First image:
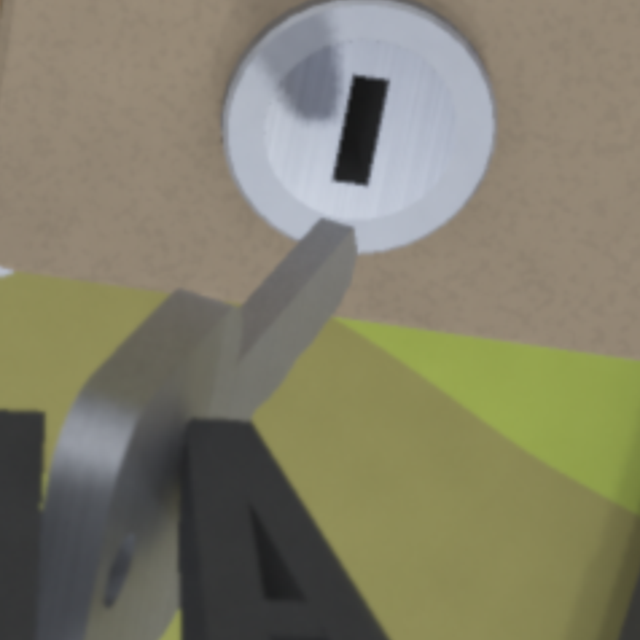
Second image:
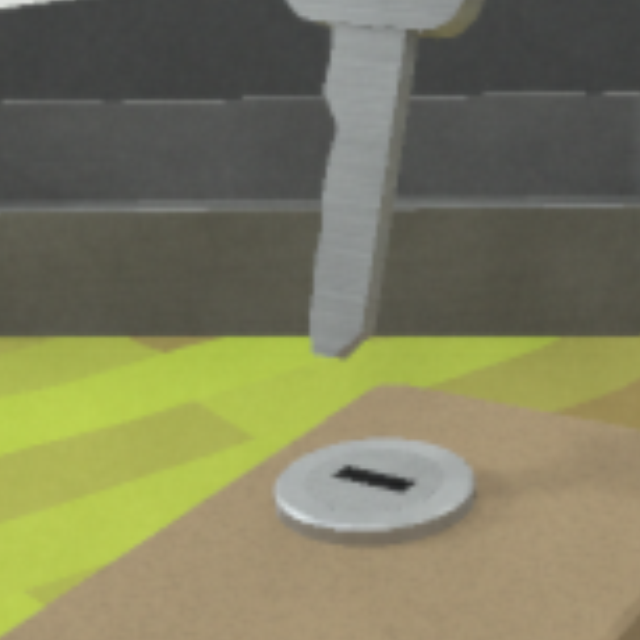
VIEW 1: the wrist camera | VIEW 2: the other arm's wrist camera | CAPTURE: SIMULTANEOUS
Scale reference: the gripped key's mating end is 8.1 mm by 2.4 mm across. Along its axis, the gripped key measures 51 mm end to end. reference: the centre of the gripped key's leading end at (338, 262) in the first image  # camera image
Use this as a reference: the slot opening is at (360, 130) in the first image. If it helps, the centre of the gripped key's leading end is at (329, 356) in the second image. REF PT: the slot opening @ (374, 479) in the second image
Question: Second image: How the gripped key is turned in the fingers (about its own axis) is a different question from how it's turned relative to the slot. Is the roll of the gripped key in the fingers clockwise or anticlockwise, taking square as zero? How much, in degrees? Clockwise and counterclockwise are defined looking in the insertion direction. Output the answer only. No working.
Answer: Clockwise, 7 degrees
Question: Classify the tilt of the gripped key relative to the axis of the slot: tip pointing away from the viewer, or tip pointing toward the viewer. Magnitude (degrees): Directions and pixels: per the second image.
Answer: Toward, 18 degrees
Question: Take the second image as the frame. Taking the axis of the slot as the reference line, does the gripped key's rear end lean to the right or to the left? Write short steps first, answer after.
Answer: Tip at (329, 356)
30 mm back along its center line: (374, 34)
If it were straight, that would be at (300, 31)
The difference has a component of 75.1 px to the right
At about 11.09 px/mm, that's 75.1 / 11.09 = 6.8 mm
Its rear end leans asin(6.8 / 30) = 13° that way, so its tip points to the left
=> Right
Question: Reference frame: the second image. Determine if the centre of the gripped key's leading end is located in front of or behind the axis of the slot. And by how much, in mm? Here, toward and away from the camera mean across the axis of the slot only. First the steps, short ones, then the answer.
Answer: The second image: tip at (329, 356), slot at (374, 479)
The first image: tip at (338, 262), slot at (360, 130)
Let g be the gap along the axis, d the offset away from the second image's camera, and s the offset to the right in the second image
s ≈ -3.5 mm
In the second image it looks 12.4 mm out along the axis: 0.9 g + 0.44 d + 0.01 s = 12.4
In the first image it looks -3.9 mm across the axis (right is positive): -0.99 d - 0.17 s = -3.9
Solving: g = 11.6 mm, d = 4.5 mm
=> Behind, 4.5 mm
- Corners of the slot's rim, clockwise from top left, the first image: (352, 73), (390, 79), (368, 186), (331, 181)
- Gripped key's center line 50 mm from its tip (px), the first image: (64, 589)
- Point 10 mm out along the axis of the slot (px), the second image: (367, 386)
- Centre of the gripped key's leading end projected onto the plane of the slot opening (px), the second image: (338, 462)
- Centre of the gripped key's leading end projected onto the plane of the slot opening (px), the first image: (323, 195)
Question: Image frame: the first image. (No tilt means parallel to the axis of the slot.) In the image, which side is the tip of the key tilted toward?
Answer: Right
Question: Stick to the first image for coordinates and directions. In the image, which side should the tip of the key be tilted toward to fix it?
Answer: Left
